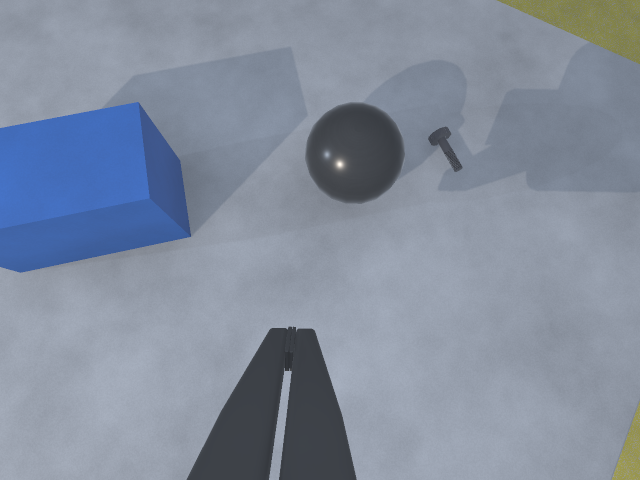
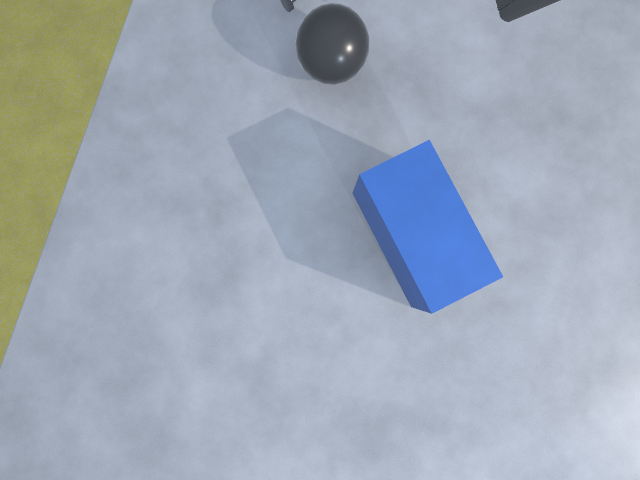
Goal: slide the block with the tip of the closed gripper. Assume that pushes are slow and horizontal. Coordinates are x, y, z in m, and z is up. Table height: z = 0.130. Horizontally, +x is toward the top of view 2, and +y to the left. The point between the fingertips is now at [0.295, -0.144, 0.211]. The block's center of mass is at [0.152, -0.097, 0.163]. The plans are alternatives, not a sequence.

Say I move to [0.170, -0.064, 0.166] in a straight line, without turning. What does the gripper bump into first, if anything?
The block

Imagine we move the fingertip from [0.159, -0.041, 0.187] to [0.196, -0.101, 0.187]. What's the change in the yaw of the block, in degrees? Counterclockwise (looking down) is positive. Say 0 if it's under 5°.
-49

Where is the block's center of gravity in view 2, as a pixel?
[419, 230]

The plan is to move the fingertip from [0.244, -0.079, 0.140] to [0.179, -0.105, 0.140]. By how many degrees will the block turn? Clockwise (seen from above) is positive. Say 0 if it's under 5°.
19

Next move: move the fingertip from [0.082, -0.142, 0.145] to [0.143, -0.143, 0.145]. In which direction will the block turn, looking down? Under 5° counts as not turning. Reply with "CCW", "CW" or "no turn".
CCW
